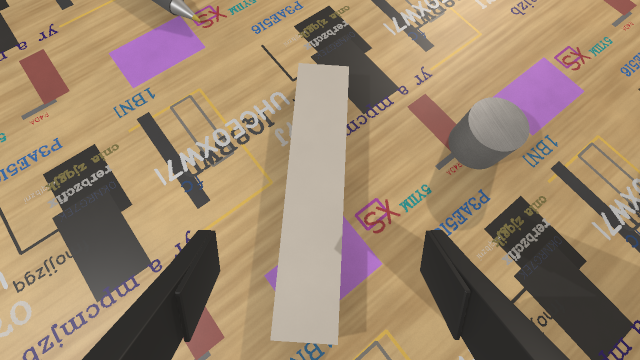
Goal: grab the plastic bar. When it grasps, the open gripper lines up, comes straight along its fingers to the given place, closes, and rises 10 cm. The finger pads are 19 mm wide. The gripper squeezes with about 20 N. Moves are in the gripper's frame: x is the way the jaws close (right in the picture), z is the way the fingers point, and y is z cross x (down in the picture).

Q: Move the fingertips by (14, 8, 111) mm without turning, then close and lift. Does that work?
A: Yes

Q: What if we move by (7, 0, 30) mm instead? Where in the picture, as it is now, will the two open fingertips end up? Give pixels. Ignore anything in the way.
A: (249, 215) and (416, 215)

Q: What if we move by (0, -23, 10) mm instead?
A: (220, 189) and (422, 190)

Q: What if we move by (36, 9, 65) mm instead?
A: (309, 201) and (445, 201)

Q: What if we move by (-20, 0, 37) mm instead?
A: (198, 209) and (360, 209)

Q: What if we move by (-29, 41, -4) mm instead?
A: (158, 336) and (348, 334)

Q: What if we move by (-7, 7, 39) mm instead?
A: (226, 219) and (383, 219)

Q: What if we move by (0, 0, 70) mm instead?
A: (250, 184) and (385, 185)

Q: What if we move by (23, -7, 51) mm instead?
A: (284, 185) and (435, 186)
